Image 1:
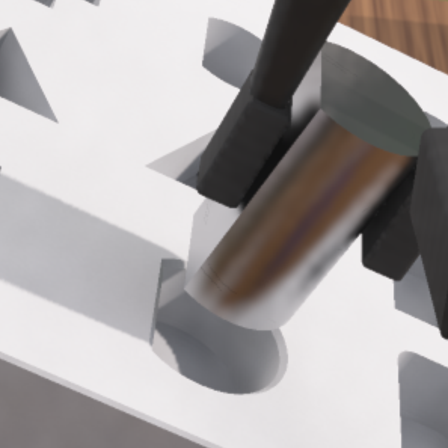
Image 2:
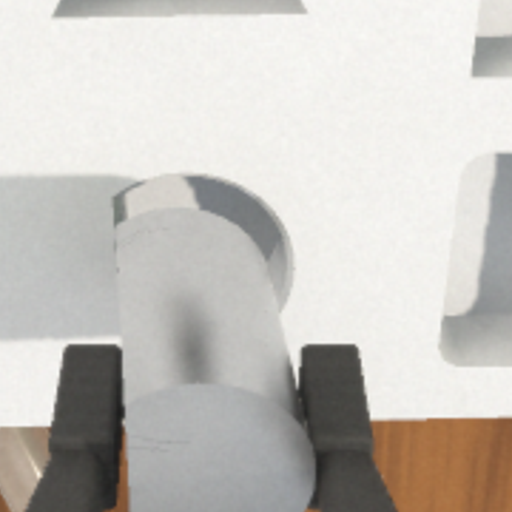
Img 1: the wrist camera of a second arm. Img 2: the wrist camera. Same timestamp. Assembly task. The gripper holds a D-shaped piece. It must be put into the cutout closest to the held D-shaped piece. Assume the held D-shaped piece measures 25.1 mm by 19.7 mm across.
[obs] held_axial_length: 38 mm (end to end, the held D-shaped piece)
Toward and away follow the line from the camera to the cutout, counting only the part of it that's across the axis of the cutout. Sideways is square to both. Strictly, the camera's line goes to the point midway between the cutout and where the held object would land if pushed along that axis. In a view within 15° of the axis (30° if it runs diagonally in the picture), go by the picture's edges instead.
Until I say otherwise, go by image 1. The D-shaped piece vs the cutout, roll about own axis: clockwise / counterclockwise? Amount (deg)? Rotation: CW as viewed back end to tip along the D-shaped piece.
clockwise, 1°
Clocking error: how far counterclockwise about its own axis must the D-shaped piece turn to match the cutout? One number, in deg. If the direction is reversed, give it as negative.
1
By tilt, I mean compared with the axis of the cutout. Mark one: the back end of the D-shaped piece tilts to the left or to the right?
right
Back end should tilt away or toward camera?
toward
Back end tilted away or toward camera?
away
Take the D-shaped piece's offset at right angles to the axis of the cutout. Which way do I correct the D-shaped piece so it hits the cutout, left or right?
right
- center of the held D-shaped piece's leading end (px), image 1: (227, 270)
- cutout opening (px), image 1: (207, 324)
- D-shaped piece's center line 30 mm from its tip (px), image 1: (332, 134)
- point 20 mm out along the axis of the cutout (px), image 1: (266, 237)
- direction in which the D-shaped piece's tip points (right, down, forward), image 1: [-0.48, 0.69, 0.55]
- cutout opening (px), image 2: (186, 271)
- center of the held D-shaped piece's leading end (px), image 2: (174, 295)
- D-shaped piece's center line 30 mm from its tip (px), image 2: (191, 436)
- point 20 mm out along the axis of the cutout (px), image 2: (187, 355)
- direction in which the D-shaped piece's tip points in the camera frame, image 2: [-0.09, -0.59, 0.80]
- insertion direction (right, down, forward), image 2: [-0.02, -0.61, 0.79]
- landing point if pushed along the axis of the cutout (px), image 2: (174, 256)
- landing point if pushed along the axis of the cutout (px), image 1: (199, 311)
